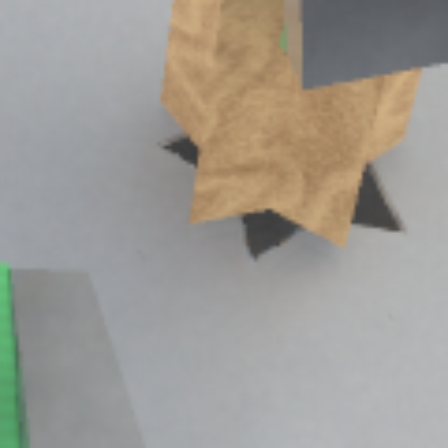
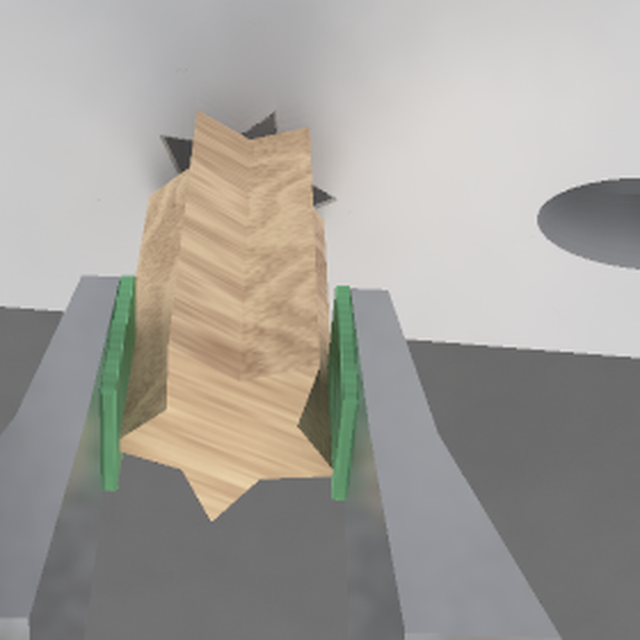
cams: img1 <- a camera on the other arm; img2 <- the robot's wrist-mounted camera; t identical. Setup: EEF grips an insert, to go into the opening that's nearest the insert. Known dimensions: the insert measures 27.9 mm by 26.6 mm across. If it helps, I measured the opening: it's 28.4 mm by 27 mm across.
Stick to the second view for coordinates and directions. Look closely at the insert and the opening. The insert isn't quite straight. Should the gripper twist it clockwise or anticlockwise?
anticlockwise

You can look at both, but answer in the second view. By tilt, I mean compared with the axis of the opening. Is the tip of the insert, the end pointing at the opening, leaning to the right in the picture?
No

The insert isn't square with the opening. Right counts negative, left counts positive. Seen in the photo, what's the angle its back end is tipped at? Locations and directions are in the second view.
-3.0°

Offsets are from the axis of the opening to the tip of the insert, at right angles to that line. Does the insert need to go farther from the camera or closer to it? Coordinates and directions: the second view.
Farther from the camera, by 2.0 mm.

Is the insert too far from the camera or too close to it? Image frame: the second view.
Too close to the camera, by 2.0 mm.
